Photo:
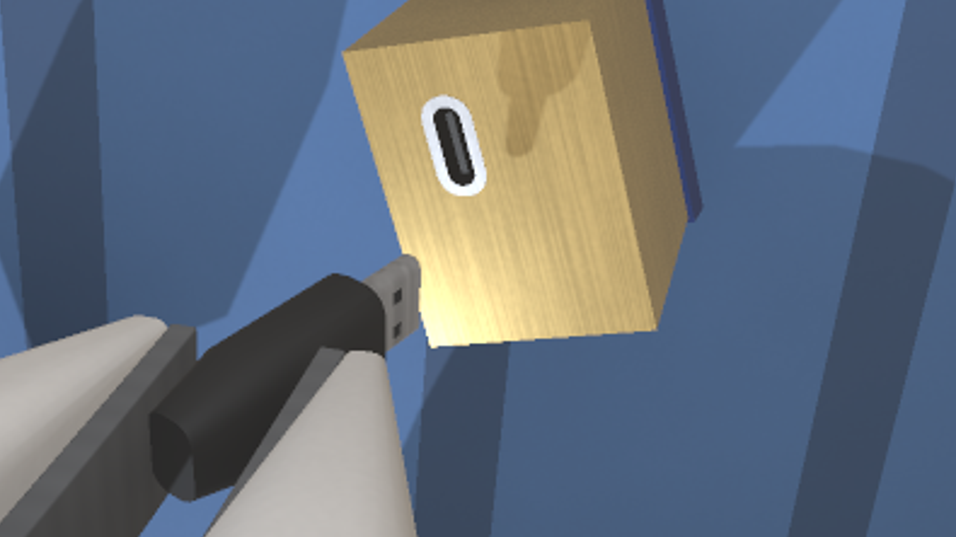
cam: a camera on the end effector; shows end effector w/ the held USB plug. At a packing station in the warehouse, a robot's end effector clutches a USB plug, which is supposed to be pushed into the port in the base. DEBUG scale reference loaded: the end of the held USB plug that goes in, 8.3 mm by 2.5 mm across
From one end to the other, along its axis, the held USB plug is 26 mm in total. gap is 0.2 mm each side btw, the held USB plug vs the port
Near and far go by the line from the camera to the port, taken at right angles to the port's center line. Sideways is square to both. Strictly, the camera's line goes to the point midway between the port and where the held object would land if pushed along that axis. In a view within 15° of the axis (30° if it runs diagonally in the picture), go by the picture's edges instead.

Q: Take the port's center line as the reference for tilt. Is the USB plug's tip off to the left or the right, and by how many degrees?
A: The right, 17°
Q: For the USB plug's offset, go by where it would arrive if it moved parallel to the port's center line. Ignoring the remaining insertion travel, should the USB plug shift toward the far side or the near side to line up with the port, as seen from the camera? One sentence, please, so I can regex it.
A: It should shift toward the near side.
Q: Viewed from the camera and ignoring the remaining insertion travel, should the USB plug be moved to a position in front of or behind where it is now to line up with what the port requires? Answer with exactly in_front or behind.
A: in_front
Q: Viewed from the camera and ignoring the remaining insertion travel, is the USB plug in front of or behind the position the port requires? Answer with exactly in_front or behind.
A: behind
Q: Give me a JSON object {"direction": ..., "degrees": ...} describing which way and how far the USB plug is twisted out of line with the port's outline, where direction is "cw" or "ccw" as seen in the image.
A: {"direction": "cw", "degrees": 17}
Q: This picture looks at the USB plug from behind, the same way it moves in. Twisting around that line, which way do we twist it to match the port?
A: Counterclockwise.
